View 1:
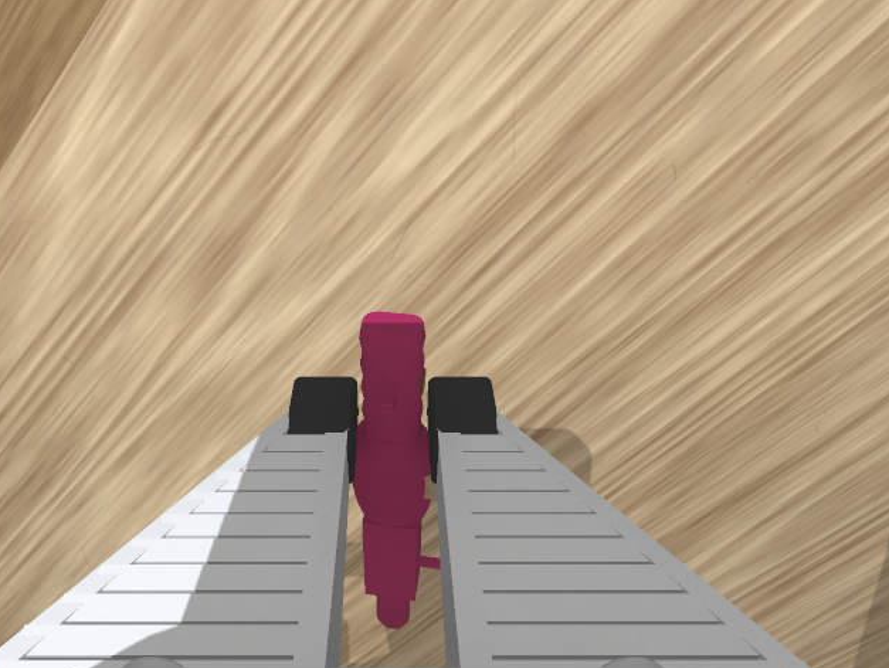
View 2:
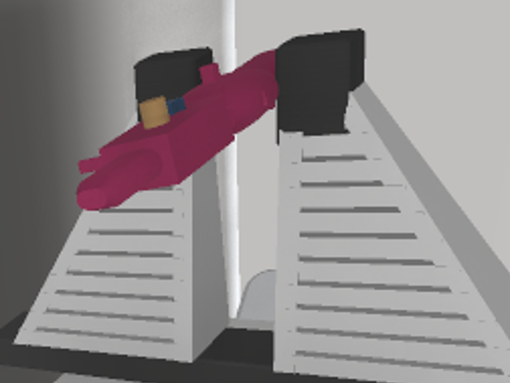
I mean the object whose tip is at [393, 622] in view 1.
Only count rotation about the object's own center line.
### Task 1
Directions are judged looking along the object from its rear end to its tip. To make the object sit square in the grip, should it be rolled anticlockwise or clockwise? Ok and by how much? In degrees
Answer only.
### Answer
anticlockwise, 10 deg
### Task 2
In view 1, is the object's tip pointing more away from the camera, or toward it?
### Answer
away
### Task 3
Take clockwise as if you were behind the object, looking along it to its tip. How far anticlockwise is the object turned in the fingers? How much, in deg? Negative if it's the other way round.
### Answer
-10
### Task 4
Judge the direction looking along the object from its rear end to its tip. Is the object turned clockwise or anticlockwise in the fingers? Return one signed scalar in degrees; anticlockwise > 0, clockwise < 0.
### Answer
-10
